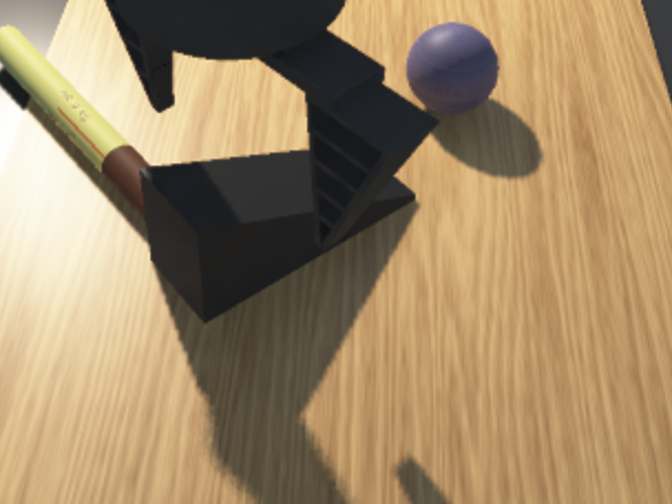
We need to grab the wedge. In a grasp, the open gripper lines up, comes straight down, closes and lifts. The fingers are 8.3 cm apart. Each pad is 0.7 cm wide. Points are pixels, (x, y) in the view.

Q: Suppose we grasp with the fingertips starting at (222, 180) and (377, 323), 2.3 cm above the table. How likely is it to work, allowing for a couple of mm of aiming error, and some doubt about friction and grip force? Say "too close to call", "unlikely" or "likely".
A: too close to call
